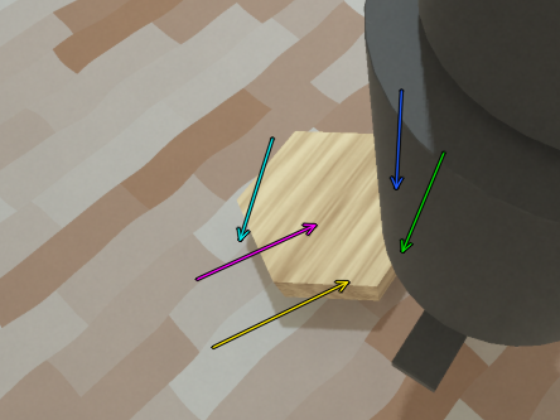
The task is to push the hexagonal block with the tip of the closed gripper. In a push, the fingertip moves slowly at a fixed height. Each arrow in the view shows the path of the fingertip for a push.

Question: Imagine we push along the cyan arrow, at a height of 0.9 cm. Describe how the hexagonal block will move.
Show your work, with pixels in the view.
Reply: The push goes from (272, 138) to (240, 239).
In the view, it goes mostly down.
The center of mass is at (336, 214).
The push's line passes left of the center of mass.
Pushing down, left of the center of mass, turns it counterclockwise.
Answer: It slides, and turns counterclockwise by about 15° (seen from above).
